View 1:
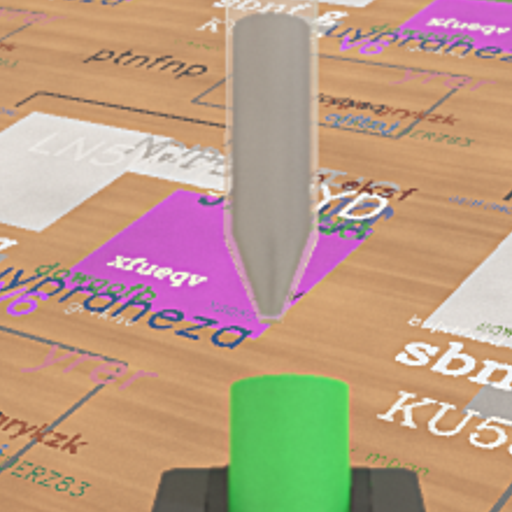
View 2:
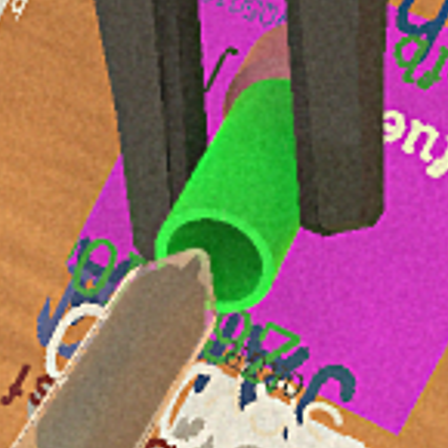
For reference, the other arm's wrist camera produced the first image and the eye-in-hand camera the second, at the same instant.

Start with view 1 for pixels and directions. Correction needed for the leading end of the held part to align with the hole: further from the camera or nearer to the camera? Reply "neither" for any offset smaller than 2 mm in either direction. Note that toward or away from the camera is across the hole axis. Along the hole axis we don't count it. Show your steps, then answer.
View 1: tip at (270, 321), hole at (289, 388)
View 2: tip at (197, 258), hole at (214, 261)
Let g be the gap along the axis, d the offset away from view 1's camera, and s the offset to the right in view 1
s ≈ -2.1 mm
In view 1 it looks 7.1 mm out along the axis: 0.97 g - 0.23 d = 7.1
In view 2 it looks -1.6 mm across the axis (right is positive): 0.73 d - 0.68 s = -1.6
Solving: g = 6.3 mm, d = -4.1 mm
Answer: Further

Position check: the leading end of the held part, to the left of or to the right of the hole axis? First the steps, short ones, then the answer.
Tip at (270, 321), hole at (289, 388)
Gap along the axis ≈ 6.3 mm
Pushed straight in, it lands at (270, 379)
Its miss has a component of 19.3 px to the left
Scale that way ≈ 9.32 px/mm
Offset = 19.3 / 9.32 = 2.1 mm
Answer: Left

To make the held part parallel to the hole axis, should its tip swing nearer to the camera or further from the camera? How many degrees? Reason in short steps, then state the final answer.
Tip at (270, 321)
30 mm back along its center line: (271, 49)
If it were straight, that would be at (271, 55)
The difference has a component of 6.5 px nearer to the camera
At about 4.28 px/mm, that's 6.5 / 4.28 = 1.5 mm
Its back end leans asin(1.5 / 30) = 3° that way, so its tip points further from the camera
Answer: Nearer, 3 degrees
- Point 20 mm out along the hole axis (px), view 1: (289, 211)
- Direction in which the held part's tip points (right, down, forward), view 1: [0.00, 1.00, -0.09]
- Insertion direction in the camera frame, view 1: [0.00, 0.99, -0.14]
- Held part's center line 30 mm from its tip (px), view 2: (88, 432)
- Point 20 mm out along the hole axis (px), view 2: (152, 376)
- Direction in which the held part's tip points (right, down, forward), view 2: [0.37, -0.65, 0.66]
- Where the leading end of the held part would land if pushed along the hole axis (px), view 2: (216, 224)

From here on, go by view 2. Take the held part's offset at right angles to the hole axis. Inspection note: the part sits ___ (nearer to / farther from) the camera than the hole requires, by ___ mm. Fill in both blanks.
Nearer to, 4.3 mm

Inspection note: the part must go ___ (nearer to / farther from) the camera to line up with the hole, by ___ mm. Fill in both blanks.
Farther from, 4.3 mm
